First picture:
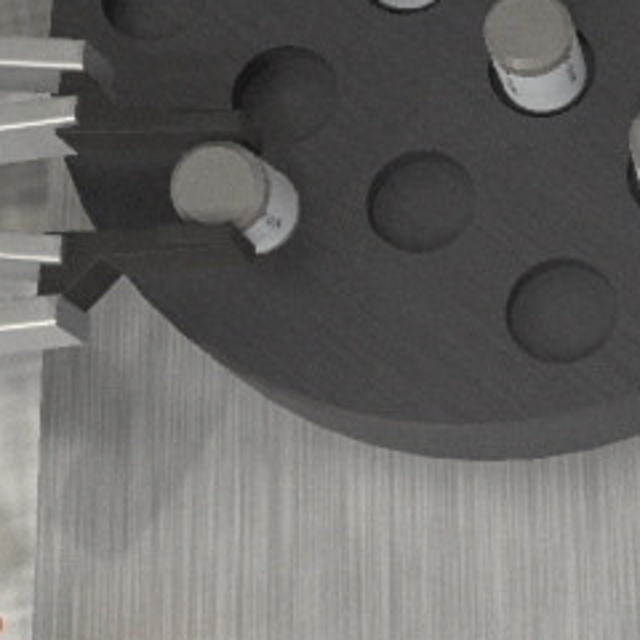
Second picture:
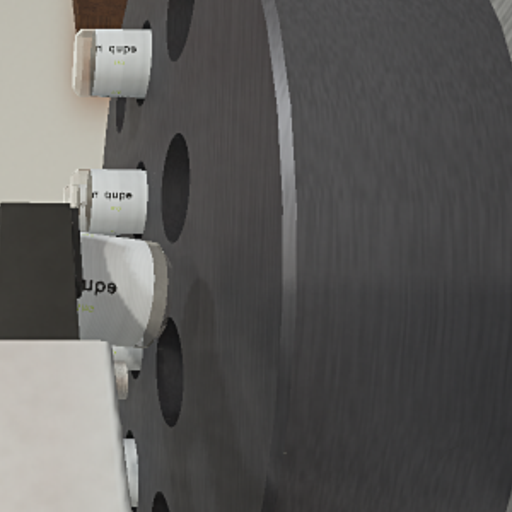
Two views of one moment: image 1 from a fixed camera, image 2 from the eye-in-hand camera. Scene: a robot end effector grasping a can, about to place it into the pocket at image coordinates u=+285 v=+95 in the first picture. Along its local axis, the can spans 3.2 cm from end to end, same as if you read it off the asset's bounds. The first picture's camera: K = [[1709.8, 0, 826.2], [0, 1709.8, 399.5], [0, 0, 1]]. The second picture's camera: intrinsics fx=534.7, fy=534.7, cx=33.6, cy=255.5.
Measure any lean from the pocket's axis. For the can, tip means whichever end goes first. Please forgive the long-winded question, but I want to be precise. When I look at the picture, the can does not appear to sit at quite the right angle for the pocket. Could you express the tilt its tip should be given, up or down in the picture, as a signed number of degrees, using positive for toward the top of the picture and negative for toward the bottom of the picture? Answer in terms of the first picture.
-10°

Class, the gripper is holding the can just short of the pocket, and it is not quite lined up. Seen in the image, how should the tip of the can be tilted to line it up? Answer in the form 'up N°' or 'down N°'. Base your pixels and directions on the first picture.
down 10°

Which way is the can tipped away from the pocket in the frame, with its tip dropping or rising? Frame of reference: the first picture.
rising

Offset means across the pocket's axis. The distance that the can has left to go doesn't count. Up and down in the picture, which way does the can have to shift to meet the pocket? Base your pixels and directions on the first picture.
Up

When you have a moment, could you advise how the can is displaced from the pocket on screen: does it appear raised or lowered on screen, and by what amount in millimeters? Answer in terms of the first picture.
Lowered, 37.6 mm
